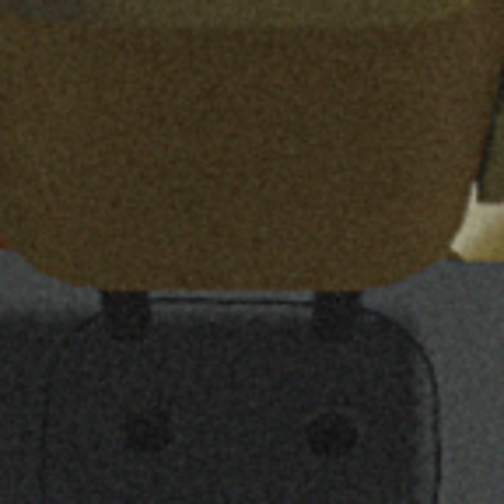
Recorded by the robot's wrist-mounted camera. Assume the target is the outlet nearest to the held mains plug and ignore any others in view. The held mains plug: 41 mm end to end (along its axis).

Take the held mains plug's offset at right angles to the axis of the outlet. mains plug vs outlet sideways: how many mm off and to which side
1.0 mm, left
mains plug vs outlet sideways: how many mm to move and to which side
1.0 mm, right
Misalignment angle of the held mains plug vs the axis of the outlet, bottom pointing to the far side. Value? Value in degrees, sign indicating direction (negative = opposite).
0.0
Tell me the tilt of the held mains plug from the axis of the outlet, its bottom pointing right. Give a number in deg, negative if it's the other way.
0.0
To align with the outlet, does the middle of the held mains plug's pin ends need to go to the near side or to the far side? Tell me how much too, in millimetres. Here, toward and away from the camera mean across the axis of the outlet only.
near side, 0.4 mm
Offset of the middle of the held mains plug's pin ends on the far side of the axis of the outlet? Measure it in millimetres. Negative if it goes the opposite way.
0.4
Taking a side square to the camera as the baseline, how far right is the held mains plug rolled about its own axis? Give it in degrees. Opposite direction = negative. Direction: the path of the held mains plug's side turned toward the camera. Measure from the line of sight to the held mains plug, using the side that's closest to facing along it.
0.0
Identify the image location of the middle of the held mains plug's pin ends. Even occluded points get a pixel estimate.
(230, 327)
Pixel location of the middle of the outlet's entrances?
(241, 430)
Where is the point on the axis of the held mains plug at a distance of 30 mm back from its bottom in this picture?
(230, 15)
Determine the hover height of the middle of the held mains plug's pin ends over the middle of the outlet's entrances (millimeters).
14.6 mm
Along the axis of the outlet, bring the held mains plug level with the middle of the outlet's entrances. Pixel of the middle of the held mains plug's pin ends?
(230, 427)
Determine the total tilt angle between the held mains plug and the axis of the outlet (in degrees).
0.0°
